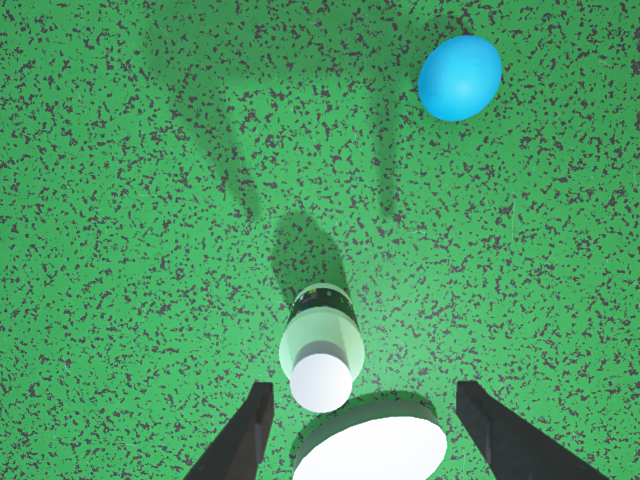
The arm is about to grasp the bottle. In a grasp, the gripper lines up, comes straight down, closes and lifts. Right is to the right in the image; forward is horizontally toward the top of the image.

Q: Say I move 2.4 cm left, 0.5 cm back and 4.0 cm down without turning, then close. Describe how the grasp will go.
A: It's held firmly, and lifts cleanly.
